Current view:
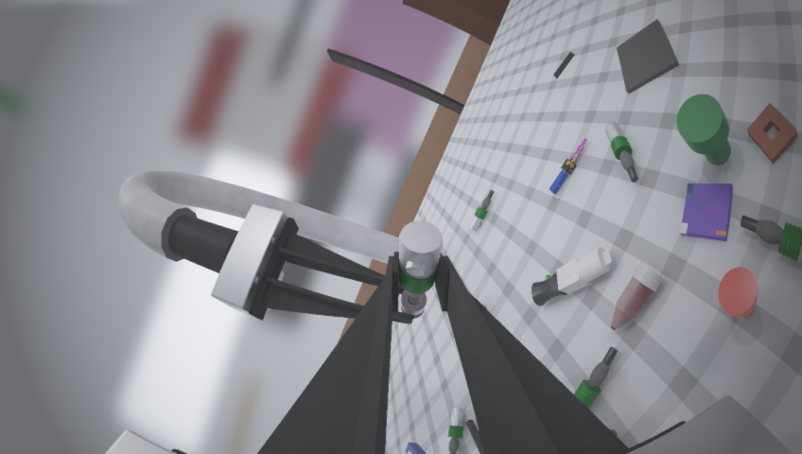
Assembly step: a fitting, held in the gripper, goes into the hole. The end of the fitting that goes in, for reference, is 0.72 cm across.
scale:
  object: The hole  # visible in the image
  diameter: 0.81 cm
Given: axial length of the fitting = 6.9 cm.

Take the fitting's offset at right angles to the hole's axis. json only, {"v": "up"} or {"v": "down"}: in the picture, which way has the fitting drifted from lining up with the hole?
{"v": "down"}

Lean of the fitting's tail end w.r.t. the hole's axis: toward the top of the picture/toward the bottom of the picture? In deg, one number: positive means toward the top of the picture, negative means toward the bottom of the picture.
4

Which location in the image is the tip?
(414, 298)

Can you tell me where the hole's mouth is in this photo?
(413, 299)

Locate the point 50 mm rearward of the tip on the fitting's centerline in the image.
(418, 259)

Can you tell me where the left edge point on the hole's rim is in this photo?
(408, 299)

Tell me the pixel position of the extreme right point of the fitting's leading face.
(420, 298)

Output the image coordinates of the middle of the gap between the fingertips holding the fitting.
(417, 269)

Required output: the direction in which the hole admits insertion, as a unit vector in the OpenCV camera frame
[0.00, 0.50, 0.87]

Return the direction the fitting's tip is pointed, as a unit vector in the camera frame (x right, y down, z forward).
[0.00, 0.55, 0.84]

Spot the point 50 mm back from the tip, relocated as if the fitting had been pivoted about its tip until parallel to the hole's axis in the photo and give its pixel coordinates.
(419, 266)

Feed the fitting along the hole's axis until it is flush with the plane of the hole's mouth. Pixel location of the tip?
(412, 309)
